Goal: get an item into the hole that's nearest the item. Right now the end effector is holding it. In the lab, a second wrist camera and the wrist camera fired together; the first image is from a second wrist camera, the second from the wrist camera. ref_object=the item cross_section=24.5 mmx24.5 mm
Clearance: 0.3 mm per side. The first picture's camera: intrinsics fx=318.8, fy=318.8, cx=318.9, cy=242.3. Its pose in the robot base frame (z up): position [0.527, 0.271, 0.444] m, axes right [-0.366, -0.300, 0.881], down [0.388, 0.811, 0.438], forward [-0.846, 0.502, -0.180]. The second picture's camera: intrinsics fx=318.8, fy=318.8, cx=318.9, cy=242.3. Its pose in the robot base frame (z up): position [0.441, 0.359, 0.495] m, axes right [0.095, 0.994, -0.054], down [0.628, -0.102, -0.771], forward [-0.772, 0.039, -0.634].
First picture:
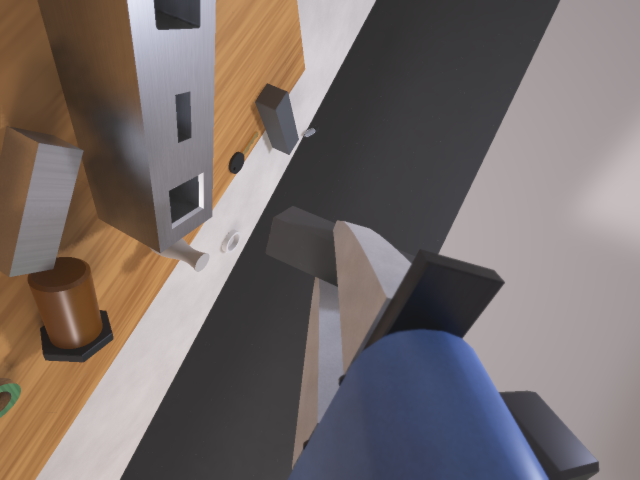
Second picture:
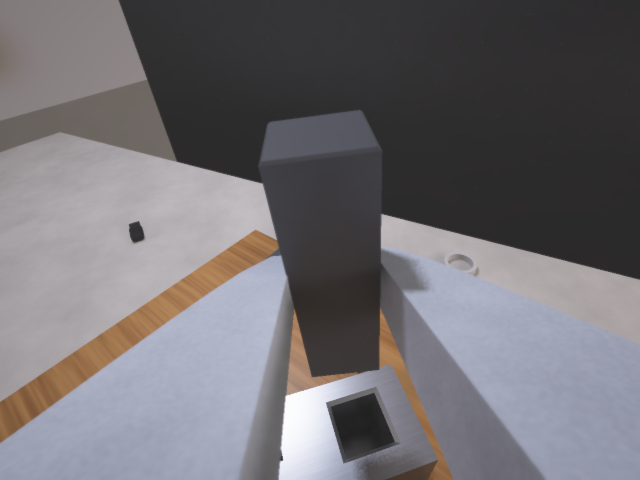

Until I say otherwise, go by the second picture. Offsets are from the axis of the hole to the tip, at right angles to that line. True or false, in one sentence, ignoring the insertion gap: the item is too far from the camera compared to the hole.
True, it is too far from the camera.
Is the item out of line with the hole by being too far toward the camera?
No
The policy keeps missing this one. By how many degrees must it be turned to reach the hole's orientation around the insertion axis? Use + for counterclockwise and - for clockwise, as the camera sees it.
13°
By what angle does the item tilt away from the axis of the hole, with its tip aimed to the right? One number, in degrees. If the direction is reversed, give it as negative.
3
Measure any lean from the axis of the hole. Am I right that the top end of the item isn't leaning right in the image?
Yes
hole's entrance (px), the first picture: [187, 200]
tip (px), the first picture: [278, 228]
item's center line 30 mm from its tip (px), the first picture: [323, 248]
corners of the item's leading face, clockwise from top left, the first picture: [273, 217], [291, 206], [283, 238], [265, 252]
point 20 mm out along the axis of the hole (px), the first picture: [213, 213]
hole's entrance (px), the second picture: [361, 421]
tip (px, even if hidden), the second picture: [341, 344]
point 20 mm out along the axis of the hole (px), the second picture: [362, 404]
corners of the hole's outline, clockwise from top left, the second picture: [330, 405], [374, 390], [395, 440], [346, 457]
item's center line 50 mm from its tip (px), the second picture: [330, 249]
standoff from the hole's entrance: 62.8 mm
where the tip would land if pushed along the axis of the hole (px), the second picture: [343, 413]
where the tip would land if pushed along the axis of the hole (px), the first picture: [194, 186]
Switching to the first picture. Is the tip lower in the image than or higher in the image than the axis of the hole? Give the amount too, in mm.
higher, 9.9 mm
